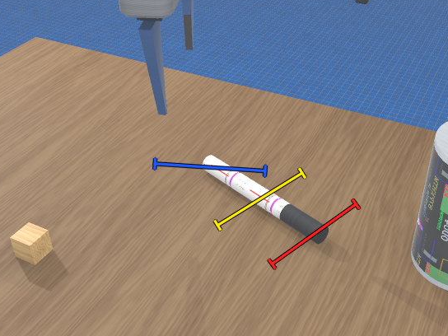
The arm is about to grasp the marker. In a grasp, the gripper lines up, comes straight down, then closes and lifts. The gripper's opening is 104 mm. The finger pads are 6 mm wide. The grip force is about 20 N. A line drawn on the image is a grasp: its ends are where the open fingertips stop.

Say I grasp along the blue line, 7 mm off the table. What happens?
It slips out as the fingers close.
